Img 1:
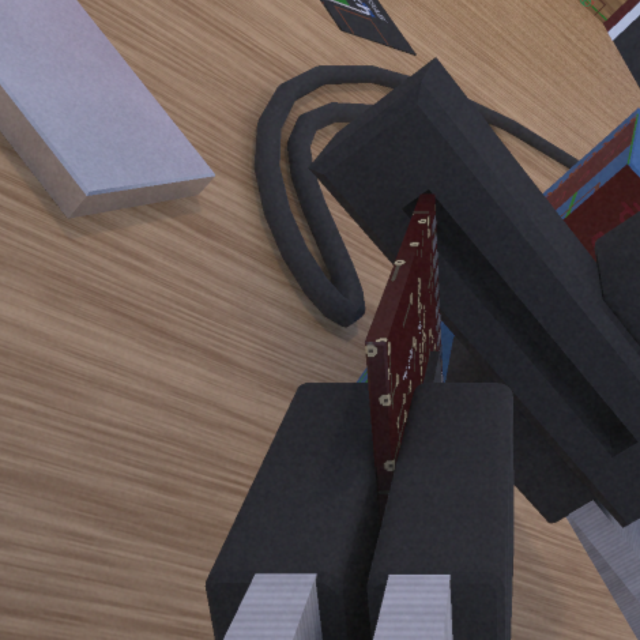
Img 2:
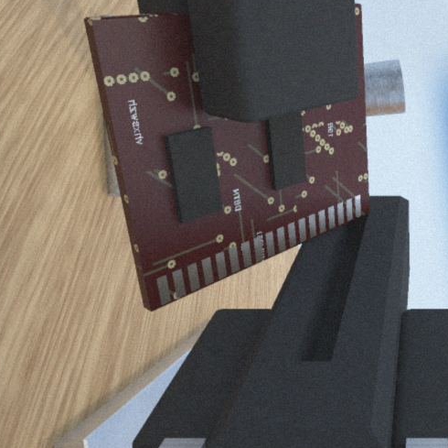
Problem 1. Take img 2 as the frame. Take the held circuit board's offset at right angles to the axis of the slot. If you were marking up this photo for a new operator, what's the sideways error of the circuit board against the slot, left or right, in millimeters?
Left, 9 mm
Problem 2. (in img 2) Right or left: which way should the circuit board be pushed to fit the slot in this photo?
It should be pushed to the right.
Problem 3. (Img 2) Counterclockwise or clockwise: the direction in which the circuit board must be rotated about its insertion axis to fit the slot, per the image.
counterclockwise
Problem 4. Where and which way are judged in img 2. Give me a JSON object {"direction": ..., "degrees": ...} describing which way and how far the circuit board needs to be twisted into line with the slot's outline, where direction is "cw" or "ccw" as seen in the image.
{"direction": "ccw", "degrees": 37}
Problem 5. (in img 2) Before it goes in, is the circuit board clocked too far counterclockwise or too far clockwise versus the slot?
clockwise
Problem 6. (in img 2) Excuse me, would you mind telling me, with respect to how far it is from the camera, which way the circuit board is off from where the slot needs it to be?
Too far from the camera
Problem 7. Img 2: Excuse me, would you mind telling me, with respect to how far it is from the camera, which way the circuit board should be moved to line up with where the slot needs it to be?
Nearer the camera
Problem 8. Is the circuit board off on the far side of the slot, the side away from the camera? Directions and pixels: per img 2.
Yes
